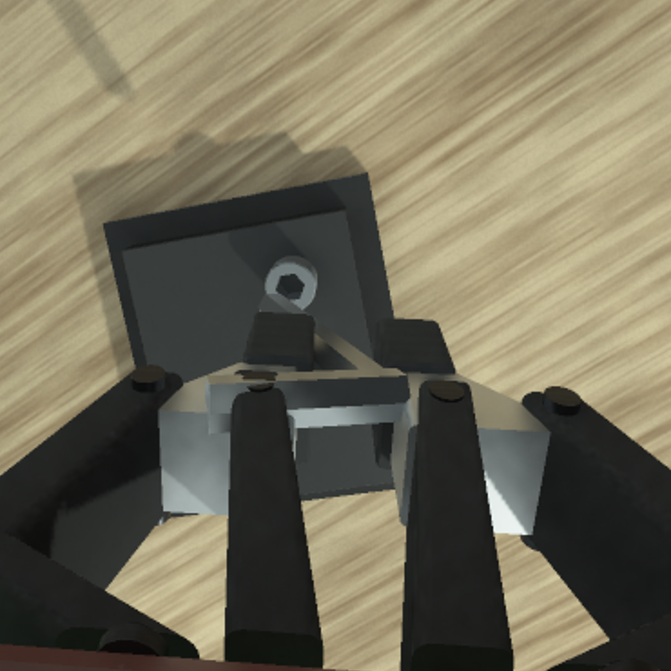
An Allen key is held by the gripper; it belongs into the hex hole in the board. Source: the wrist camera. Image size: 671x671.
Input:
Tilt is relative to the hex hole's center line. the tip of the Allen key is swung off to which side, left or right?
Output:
left

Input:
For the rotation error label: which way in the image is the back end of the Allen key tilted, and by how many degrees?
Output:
Right, 20°

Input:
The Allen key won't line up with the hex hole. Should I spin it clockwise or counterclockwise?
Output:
Spin it 13° counterclockwise.

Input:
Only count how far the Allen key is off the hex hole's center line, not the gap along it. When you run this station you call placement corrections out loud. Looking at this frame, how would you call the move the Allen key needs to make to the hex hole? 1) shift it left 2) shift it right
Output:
2

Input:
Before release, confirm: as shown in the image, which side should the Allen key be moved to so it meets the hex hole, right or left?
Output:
Right

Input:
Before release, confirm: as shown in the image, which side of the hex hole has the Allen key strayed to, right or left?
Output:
Left

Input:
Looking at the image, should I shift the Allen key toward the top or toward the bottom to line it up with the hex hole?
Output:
Shift it toward the top of the image.

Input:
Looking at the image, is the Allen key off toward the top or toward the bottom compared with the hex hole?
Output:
It's off toward the bottom of the image.

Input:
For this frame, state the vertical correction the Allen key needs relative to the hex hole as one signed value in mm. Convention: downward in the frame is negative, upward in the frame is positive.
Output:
+1.4 mm

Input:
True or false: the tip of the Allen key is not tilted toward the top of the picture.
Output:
True

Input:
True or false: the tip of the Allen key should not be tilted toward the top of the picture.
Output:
False

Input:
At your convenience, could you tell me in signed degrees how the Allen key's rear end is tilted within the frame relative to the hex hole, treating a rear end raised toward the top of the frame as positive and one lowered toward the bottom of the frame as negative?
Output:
+4°
